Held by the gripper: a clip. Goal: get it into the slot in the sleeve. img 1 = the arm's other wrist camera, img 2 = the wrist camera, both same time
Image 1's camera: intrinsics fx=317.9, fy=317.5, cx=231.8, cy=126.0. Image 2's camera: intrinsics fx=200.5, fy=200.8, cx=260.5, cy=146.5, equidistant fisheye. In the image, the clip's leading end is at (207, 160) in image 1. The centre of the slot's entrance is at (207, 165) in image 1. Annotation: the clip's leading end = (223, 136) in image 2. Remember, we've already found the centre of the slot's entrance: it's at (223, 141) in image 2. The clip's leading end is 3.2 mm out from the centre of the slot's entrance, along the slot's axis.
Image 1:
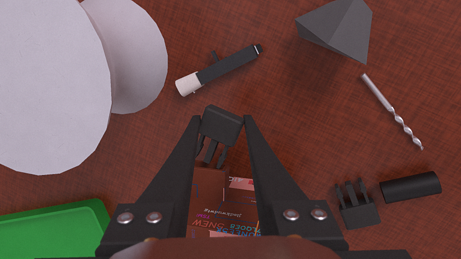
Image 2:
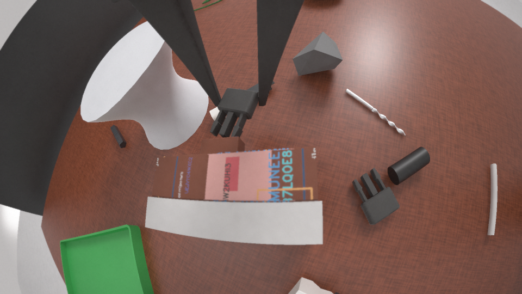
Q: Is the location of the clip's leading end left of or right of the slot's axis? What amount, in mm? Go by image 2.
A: 0.2 mm left

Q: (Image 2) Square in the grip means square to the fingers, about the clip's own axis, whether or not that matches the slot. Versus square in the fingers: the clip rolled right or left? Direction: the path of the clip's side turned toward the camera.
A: left

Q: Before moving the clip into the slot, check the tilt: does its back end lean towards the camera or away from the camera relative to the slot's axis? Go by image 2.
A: towards

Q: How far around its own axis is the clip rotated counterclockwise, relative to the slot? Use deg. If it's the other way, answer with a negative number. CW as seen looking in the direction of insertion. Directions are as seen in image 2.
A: -1

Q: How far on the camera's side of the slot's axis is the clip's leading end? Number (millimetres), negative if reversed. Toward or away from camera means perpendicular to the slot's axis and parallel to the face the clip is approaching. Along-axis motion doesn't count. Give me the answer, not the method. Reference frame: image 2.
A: +0.1

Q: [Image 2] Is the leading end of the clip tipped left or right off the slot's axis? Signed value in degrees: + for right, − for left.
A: -17

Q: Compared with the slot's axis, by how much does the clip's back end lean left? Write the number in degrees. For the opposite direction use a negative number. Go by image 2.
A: -17
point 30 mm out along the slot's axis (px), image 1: (207, 120)
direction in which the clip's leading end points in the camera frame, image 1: [-0.34, 0.86, 0.37]
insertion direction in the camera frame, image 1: [-0.02, 0.95, 0.32]
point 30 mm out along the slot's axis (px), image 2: (227, 102)
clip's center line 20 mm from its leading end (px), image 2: (235, 110)
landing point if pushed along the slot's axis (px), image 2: (222, 141)
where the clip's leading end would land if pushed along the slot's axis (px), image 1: (207, 165)

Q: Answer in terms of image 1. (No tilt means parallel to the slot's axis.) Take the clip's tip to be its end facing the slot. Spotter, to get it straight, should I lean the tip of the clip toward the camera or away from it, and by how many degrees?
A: Toward the camera, 6°

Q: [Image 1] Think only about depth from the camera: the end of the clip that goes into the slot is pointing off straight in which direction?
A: Away from the camera
